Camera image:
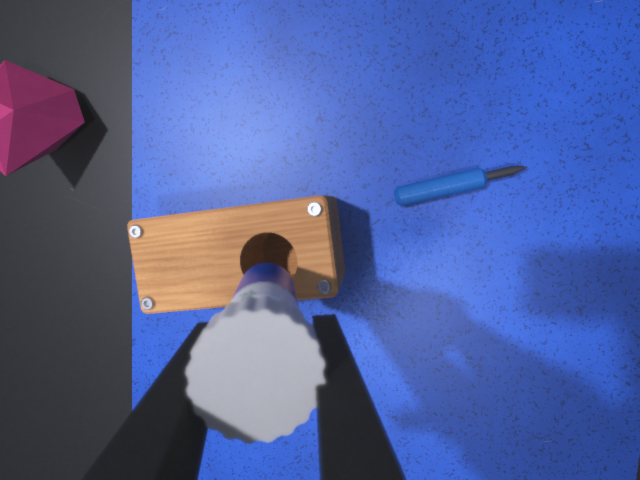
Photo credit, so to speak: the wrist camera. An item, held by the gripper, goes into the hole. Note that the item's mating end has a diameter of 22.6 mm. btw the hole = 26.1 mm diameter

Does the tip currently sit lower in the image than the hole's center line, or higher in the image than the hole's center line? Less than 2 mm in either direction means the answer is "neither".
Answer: lower
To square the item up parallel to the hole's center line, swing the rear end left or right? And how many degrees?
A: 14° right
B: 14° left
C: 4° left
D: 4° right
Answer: B
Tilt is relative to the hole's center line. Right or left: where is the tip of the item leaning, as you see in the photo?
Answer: left
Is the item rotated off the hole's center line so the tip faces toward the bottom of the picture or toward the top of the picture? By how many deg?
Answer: down, 1°
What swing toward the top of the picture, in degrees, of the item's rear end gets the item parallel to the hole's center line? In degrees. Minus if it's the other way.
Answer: -1
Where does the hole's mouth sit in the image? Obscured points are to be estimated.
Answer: [268, 261]
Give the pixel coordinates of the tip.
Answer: [266, 289]
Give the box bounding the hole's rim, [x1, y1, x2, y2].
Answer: [239, 232, 297, 290]
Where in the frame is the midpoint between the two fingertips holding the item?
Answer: [268, 328]
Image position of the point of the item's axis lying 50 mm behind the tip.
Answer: [262, 326]
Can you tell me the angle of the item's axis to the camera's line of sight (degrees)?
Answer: 12°
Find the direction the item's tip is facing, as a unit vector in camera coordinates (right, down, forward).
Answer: [-0.09, -0.08, 0.99]
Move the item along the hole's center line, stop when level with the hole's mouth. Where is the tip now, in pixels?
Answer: [274, 283]
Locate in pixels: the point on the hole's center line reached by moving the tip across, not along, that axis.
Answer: [260, 266]
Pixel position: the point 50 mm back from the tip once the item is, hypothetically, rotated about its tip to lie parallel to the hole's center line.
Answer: [220, 329]
